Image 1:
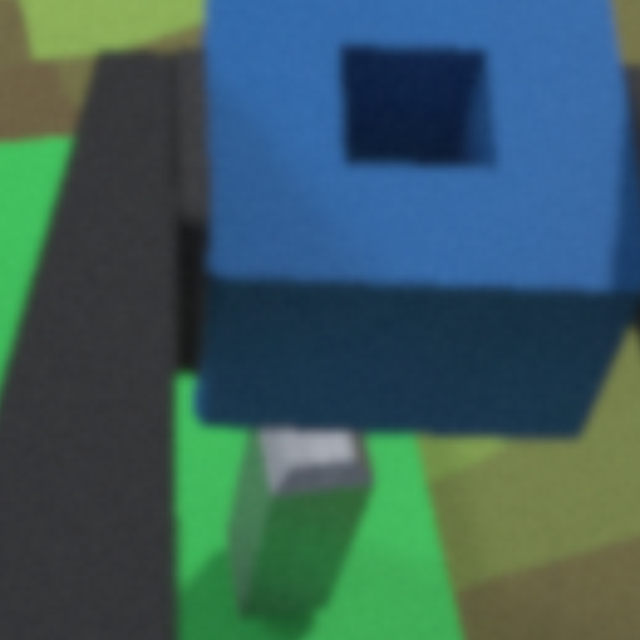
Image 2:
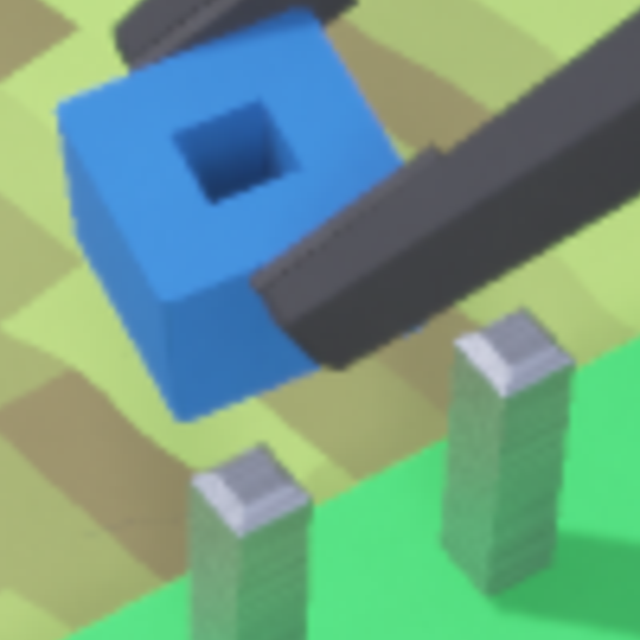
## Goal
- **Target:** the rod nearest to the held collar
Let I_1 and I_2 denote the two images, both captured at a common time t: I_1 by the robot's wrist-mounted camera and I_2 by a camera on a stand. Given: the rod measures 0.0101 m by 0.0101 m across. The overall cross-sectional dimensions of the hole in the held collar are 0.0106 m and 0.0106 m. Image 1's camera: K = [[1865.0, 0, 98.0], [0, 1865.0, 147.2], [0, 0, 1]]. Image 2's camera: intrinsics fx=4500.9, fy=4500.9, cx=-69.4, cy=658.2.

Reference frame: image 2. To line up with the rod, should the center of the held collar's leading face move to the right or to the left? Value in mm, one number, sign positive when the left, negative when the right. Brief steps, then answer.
Lower end at [249, 278], rod at [251, 477]
Gap along the axis ≈ 33.7 mm
Pushed straight on, it lands at [245, 470]
Its miss has a component of 6.2 px to the left
Scale that way ≈ 8.79 px/mm
Offset = 6.2 / 8.79 = 0.7 mm
Answer: -0.7
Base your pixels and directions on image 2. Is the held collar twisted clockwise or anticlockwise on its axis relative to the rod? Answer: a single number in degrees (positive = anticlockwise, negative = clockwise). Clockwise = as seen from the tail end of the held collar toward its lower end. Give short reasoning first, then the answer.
Across its lower end, its midline runs from [123, 328] to [373, 228]
Matched to the rod, that would run from [134, 344] to [362, 213]
So it's rolled about 10° clockwise
Answer: -10
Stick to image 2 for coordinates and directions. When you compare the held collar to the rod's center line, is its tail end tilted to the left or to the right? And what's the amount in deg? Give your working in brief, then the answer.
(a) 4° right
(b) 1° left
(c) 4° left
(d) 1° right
Lower end at [249, 278]
20 mm back along its center line: [237, 162]
If it were straight, that would be at [251, 154]
The difference has a component of 14.2 px to the left
At about 9.6 px/mm, that's 14.2 / 9.6 = 1.5 mm
Its tail end leans asin(1.5 / 20) = 4° that way, so its lower end points to the right
Answer: c
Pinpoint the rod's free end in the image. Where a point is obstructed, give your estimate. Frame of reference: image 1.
[316, 432]
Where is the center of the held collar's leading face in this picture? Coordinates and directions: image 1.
[380, 270]
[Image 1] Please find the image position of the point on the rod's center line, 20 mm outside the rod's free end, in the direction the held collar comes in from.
[342, 344]
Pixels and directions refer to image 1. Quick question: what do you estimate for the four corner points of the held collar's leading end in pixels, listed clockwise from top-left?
[196, 116], [547, 127], [586, 444], [192, 430]
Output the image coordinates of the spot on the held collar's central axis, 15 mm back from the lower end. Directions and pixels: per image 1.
[404, 161]
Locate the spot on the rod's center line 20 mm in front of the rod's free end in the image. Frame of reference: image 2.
[253, 366]
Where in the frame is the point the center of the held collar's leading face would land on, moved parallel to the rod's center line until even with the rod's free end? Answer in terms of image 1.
[330, 431]
